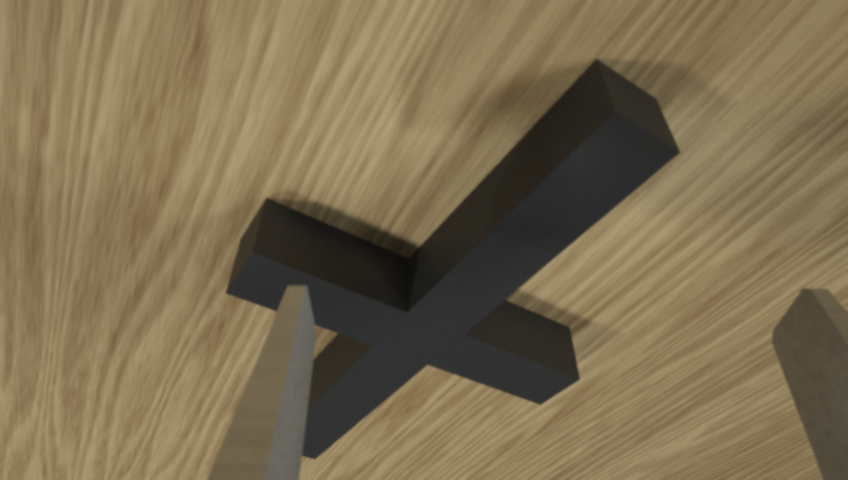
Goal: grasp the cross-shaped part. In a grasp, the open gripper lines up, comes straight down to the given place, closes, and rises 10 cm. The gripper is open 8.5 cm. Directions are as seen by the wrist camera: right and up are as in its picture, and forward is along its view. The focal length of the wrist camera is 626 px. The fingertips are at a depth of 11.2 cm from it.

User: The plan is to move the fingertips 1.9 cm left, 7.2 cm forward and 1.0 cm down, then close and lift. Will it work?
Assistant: Yes

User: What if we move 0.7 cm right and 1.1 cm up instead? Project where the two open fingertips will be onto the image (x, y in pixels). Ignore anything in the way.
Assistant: (351, 245) and (826, 248)
